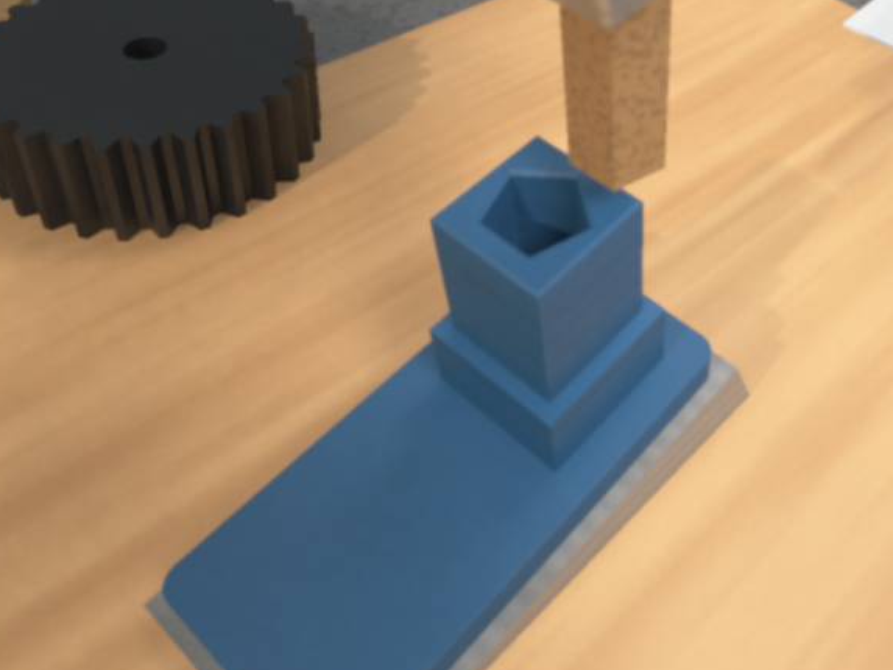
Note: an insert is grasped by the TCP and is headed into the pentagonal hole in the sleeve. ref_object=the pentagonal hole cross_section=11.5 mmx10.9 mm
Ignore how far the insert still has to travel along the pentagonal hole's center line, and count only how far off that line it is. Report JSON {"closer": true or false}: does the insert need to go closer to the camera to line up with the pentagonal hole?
{"closer": true}
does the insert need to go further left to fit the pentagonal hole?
yes
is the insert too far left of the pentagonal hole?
no
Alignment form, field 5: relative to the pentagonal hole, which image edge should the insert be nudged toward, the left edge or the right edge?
Left edge
